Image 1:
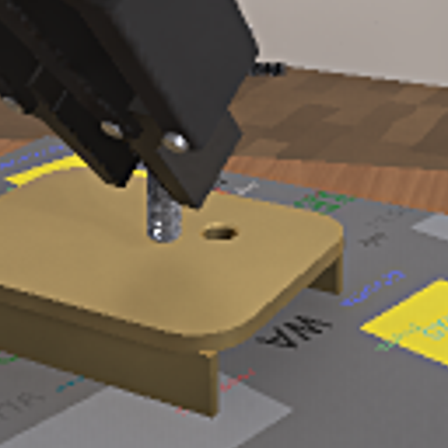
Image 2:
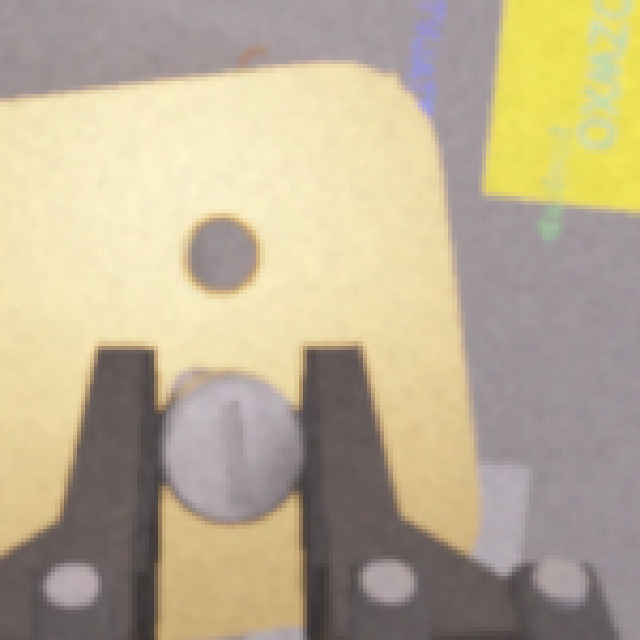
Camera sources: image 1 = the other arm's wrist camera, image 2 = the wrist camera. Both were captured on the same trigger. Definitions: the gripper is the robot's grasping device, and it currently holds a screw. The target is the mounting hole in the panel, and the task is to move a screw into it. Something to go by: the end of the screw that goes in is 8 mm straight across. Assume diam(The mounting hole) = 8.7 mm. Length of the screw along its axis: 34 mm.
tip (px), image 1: [164, 234]
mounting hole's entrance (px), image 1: [219, 231]
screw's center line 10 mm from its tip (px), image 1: [164, 197]
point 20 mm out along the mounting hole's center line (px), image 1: [217, 155]
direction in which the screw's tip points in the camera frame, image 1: [-0.05, 0.85, 0.52]
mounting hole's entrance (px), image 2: [221, 255]
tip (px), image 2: [198, 397]
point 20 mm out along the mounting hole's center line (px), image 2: [220, 254]
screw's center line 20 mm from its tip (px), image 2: [218, 427]
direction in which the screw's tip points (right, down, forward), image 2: [-0.17, -0.12, 0.98]
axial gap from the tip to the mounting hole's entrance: 5 mm
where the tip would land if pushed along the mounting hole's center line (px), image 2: [199, 393]
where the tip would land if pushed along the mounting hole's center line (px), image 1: [165, 253]
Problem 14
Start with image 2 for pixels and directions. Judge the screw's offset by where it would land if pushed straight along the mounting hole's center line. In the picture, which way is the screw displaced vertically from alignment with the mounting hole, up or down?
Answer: Down
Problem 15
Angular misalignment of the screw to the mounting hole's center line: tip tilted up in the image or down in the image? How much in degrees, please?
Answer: 4 degrees up
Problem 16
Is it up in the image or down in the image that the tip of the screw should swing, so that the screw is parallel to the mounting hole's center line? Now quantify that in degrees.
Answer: 4 degrees down
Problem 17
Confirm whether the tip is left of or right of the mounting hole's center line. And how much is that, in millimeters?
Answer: 3 mm left
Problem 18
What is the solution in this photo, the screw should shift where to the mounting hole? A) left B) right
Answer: B
